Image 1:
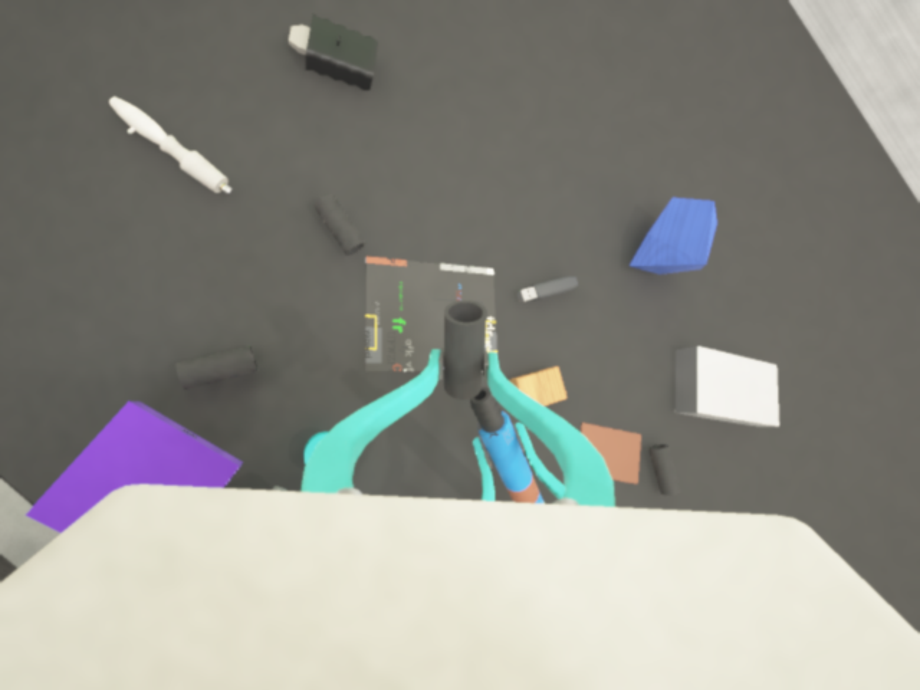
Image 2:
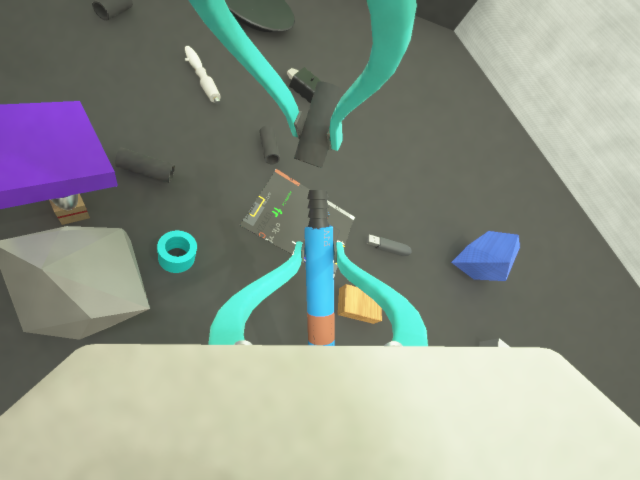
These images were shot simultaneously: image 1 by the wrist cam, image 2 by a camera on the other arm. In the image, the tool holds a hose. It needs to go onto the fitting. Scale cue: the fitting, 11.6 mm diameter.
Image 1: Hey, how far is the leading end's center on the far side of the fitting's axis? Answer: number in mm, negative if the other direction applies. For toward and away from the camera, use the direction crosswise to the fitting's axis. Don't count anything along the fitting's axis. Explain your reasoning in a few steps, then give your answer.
Image 1: leading end at (462, 386), fitting at (480, 395)
Image 2: leading end at (307, 163), fitting at (317, 189)
Let g be the gap along the axis, d the offset away from image 1's camera, and s the offset to the right in image 1
s ≈ -5.0 mm
In image 1 it looks 6.1 mm out along the axis: 0.71 g + 0.71 d + 0.01 s = 6.1
In image 2 it looks 13.2 mm out along the axis: 1.0 g = 13.2
Solving: g = 13.2 mm, d = -4.5 mm
=> -4.5
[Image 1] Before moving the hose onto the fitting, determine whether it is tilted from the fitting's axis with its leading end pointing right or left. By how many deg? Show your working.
Leading end at (462, 386)
30 mm back along its center line: (465, 326)
If it were straight, that would be at (435, 330)
The difference has a component of 28.5 px right
At about 2.82 px/mm, that's 28.5 / 2.82 = 10.1 mm
Its rear end leans asin(10.1 / 30) = 20° that way, so its leading end points left
=> 20 deg left
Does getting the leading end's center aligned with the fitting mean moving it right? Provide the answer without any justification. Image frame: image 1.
yes
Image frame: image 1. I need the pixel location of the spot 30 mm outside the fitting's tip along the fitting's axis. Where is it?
(457, 344)
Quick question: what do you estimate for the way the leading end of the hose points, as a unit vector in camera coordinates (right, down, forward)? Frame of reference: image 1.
[-0.03, 0.77, 0.64]
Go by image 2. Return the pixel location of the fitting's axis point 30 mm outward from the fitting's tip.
(316, 130)
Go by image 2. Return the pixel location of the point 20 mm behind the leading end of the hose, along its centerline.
(320, 123)
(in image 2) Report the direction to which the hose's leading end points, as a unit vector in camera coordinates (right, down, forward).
[-0.32, 0.92, 0.22]
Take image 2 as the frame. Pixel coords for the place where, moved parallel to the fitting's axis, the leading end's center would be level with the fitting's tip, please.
(308, 190)
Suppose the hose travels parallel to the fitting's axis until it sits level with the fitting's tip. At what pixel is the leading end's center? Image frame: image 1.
(472, 407)
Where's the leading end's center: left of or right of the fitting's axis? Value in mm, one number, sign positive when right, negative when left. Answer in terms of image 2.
-4.7
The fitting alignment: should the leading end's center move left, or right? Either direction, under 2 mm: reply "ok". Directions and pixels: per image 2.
right
